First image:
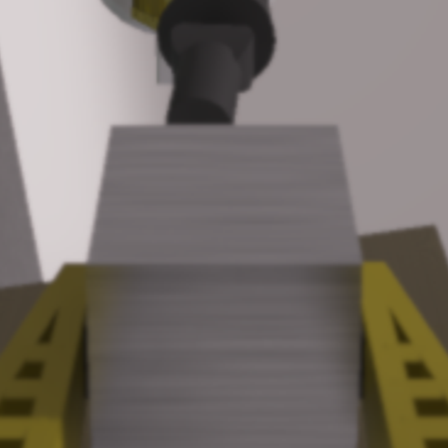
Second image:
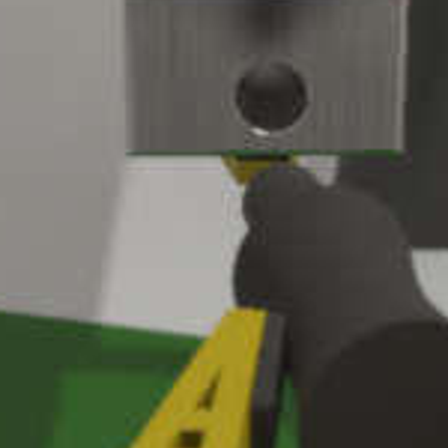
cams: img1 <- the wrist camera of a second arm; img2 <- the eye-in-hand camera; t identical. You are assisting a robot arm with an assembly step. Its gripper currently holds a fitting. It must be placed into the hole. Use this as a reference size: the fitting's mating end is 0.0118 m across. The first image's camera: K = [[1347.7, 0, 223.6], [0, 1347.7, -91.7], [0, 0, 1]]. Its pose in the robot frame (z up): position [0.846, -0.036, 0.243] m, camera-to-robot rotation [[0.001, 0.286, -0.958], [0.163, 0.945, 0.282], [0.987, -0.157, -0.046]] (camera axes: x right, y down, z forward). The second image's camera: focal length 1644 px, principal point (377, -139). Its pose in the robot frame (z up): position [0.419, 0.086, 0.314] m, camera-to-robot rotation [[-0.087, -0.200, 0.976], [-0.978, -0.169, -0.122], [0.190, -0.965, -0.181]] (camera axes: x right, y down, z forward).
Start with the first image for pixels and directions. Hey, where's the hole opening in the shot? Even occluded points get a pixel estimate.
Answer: (192, 265)
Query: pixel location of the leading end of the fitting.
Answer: (198, 126)
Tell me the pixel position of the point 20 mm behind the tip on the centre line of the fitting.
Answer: (210, 64)
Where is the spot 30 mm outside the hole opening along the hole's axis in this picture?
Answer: (196, 163)
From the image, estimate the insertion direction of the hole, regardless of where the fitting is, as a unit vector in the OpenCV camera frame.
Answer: [0.00, 0.30, -0.96]
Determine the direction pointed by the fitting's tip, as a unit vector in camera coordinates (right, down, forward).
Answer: [-0.09, 0.42, -0.90]
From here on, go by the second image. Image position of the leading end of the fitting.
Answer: (282, 201)
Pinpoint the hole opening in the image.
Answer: (272, 98)
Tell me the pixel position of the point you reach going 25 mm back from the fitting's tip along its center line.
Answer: (316, 261)
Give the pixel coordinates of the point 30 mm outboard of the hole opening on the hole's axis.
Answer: (278, 166)
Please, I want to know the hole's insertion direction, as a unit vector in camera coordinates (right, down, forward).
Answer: [-0.10, -0.20, 0.98]
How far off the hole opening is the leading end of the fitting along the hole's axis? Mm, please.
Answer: 43.2 mm
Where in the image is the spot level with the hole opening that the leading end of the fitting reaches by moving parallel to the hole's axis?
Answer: (271, 97)
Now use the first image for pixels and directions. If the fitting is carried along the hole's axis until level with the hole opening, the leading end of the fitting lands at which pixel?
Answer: (193, 265)
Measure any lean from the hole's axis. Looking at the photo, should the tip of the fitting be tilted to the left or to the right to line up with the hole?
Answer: To the right.
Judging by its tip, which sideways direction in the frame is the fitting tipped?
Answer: Left
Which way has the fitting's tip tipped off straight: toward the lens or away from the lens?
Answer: Away from the lens, by 8°.
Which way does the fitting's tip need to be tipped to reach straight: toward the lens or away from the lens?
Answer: Toward the lens, by 8°.
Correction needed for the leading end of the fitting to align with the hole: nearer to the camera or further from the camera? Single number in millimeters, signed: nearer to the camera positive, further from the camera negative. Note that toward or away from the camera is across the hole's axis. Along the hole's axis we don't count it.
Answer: 0.0
